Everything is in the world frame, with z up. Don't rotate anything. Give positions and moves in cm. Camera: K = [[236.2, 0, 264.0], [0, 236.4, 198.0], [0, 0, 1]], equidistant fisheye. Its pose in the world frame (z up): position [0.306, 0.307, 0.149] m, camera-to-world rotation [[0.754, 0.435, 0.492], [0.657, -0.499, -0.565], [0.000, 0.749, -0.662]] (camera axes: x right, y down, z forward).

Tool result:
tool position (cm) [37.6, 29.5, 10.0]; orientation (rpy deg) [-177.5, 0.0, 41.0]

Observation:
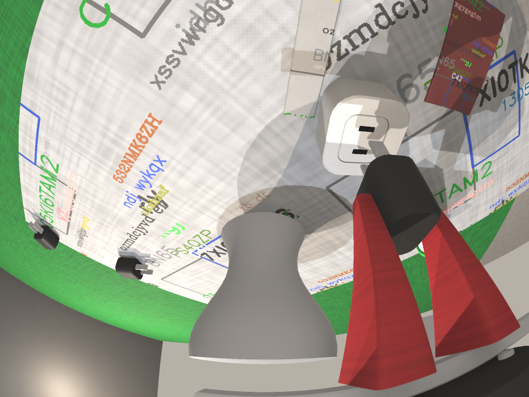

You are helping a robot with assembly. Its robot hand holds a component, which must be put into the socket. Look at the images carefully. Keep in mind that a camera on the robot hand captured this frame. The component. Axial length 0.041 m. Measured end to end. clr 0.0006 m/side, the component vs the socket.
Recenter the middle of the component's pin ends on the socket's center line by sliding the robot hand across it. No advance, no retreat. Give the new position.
[37.6, 29.5, 10.0]
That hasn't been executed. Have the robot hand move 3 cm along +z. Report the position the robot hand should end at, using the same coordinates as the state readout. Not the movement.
[37.6, 29.5, 13.0]
